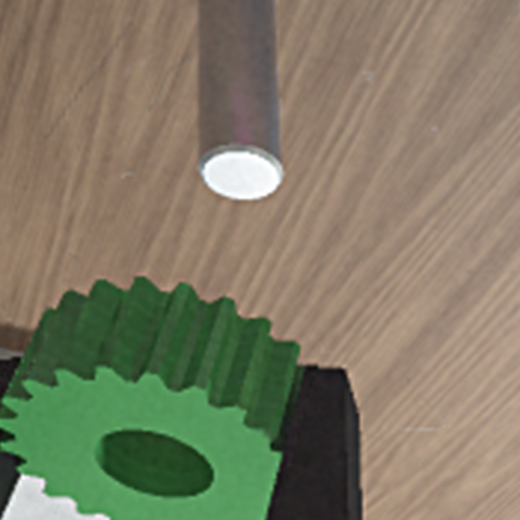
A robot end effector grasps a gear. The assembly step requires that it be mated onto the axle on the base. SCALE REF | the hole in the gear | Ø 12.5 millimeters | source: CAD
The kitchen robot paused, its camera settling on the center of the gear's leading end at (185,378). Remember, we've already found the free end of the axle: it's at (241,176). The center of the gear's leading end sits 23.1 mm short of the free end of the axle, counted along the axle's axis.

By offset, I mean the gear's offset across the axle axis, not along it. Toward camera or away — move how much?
8 mm toward the camera.
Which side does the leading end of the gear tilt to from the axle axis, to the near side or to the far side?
far side
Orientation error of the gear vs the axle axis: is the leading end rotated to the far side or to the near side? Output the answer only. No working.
far side
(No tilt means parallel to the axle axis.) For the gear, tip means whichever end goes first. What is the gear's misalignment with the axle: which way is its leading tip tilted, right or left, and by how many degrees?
Right, 14 degrees
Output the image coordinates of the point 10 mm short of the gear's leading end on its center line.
(161,446)
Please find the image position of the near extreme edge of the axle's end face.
(241,152)
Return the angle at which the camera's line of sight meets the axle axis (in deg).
51
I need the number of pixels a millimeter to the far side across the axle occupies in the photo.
5.5
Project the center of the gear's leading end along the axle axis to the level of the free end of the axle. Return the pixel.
(185,214)
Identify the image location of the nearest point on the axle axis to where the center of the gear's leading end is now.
(245,343)
